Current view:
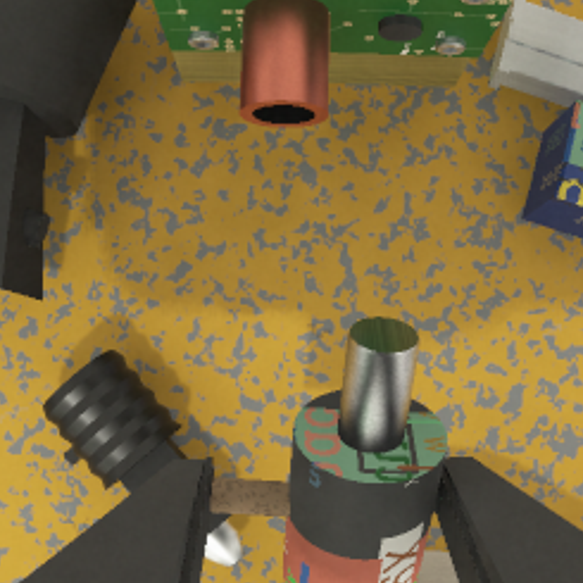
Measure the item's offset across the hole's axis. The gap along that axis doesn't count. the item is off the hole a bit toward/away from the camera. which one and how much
toward, 11 mm
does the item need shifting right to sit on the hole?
no
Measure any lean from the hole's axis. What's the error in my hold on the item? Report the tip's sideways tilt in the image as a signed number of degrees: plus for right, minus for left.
3.8°
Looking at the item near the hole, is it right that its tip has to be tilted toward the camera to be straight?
No
